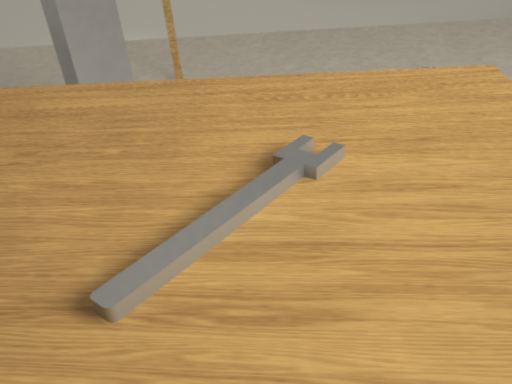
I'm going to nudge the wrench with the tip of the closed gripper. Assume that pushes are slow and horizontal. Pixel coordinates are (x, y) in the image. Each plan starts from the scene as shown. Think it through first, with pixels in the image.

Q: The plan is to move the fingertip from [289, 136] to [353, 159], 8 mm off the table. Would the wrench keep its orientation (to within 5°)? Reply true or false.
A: Center of mass: [246, 202]
Looking along the push, its line passes 113 mm left of the center of mass.
Pushing on the left turns it clockwise.
Answer: false

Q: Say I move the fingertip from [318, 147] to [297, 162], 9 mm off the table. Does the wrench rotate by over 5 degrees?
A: Center of mass: [246, 202]
The line of the push goes through the center of mass.
That leaves almost no lever to turn it.
Answer: No
